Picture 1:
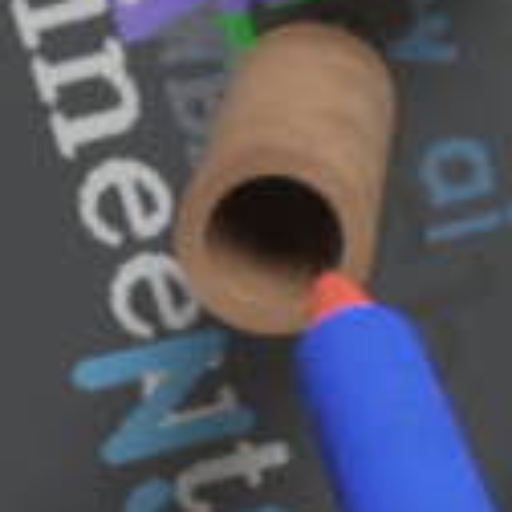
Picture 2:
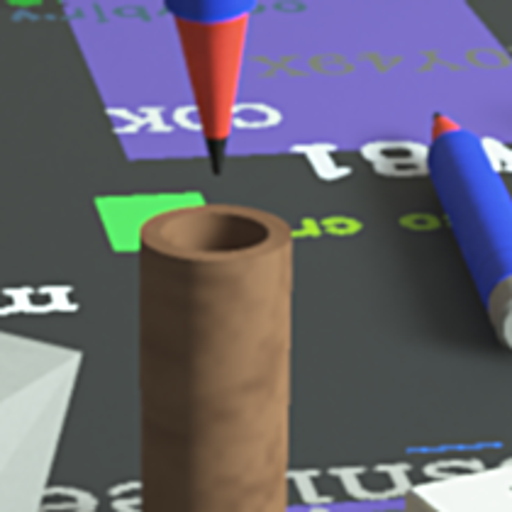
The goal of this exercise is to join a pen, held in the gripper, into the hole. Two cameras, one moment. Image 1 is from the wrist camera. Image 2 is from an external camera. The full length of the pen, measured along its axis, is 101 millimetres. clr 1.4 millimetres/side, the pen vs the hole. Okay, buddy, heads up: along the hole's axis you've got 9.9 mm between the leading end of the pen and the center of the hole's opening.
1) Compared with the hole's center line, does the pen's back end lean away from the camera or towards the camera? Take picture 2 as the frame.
towards
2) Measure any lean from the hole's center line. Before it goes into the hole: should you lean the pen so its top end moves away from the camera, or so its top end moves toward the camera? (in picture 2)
away
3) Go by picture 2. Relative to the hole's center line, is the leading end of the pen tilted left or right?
right
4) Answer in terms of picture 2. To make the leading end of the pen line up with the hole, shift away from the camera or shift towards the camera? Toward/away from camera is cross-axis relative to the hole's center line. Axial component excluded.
away
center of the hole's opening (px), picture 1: [274, 241]
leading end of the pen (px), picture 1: [322, 268]
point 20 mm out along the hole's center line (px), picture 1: [255, 311]
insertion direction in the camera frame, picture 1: [0.00, -0.32, 0.95]
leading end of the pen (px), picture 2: [217, 173]
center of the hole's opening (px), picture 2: [215, 232]
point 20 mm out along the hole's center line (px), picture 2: [216, 79]
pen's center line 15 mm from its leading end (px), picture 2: [212, 65]
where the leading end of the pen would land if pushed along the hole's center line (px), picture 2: [216, 248]
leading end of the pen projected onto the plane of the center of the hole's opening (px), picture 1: [329, 235]
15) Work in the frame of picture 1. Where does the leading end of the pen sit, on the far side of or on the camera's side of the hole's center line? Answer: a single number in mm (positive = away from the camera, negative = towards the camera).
-1.9
